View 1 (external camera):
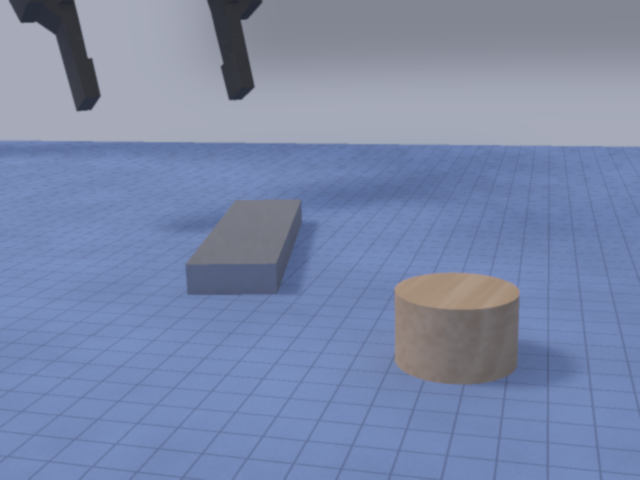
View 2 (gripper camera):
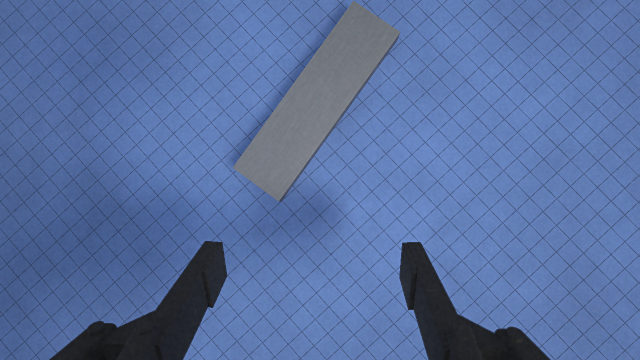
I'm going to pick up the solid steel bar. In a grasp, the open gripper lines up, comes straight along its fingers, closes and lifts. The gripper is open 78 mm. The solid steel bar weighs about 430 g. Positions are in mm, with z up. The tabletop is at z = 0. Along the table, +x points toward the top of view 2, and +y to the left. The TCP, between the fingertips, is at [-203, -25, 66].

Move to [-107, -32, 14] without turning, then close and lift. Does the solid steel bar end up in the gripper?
No.
